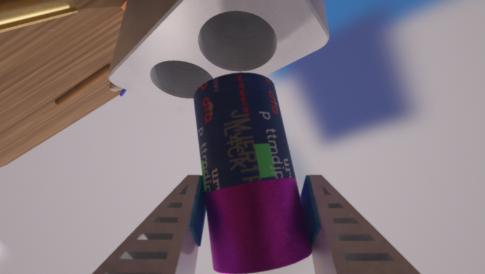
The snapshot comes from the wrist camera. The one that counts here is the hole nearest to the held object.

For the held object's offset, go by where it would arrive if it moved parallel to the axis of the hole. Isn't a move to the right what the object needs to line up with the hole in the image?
Yes
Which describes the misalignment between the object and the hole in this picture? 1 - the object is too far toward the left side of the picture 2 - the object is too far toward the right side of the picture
1
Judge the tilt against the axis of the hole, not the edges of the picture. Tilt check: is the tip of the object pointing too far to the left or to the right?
left
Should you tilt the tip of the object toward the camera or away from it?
away
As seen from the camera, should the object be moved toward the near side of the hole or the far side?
near
